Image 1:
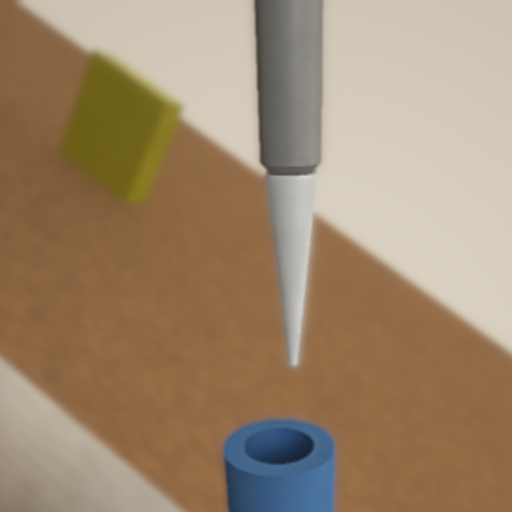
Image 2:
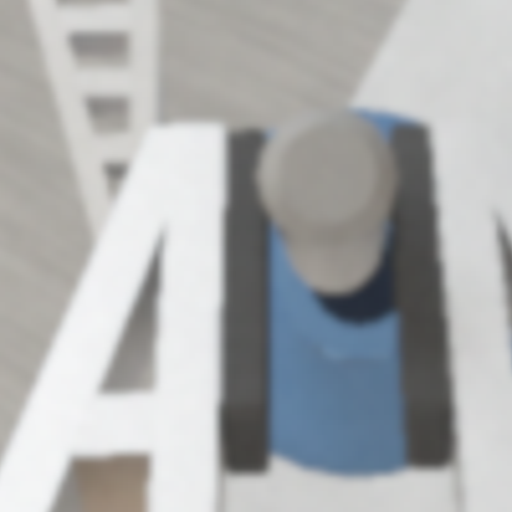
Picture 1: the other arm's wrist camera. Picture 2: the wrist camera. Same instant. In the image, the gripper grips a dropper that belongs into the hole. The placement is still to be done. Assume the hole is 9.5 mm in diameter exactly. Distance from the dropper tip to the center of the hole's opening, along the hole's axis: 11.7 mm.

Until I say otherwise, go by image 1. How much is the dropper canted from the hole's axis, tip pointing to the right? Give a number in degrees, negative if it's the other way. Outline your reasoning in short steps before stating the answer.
Tip at (293, 364)
30 mm back along its center line: (290, 96)
If it were straight, that would be at (288, 96)
The difference has a component of 1.0 px to the right
At about 9.75 px/mm, that's 1.0 / 9.75 = 0.1 mm
Its back end leans asin(0.1 / 30) = 0° that way
Answer: 0
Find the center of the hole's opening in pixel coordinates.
(278, 445)
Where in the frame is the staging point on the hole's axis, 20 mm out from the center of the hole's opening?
(274, 300)
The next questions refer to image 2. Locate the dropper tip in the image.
(336, 264)
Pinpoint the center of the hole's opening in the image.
(359, 272)
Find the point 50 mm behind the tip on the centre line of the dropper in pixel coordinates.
(331, 211)
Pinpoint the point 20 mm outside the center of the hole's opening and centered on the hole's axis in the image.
(362, 258)
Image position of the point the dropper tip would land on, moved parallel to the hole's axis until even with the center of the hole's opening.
(336, 272)
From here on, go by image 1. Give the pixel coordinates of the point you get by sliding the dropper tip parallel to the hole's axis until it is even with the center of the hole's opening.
(294, 445)
